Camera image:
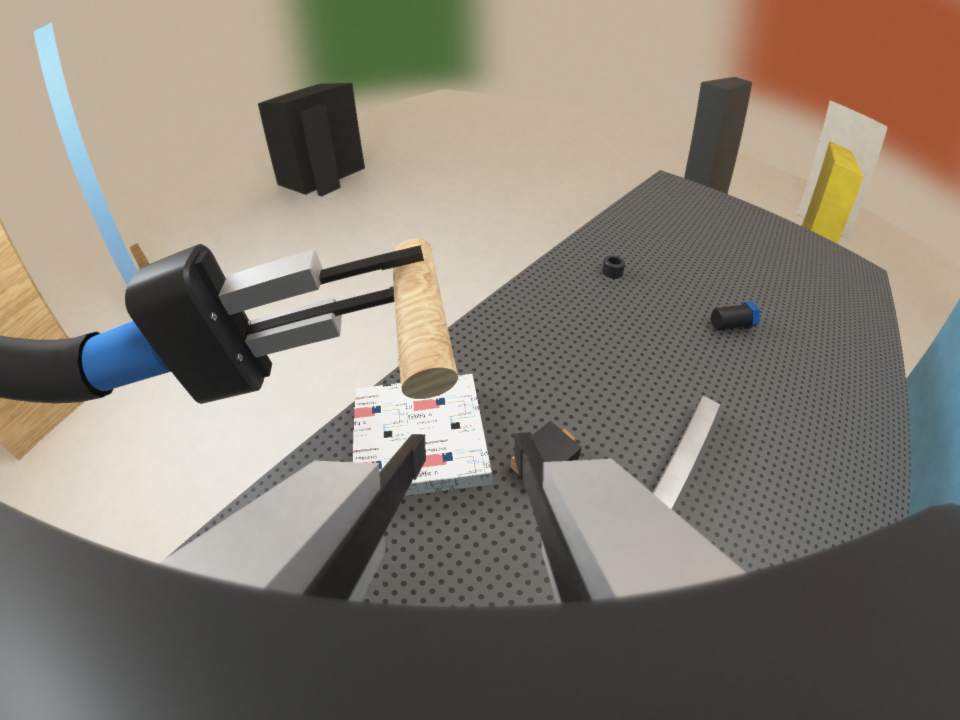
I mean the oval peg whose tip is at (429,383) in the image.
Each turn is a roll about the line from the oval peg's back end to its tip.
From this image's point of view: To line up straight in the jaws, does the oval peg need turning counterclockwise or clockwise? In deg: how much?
clockwise, 10°
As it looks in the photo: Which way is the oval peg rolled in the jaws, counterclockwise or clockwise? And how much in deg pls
counterclockwise, 10°
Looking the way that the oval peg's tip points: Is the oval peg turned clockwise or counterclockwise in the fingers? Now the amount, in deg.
clockwise, 10°
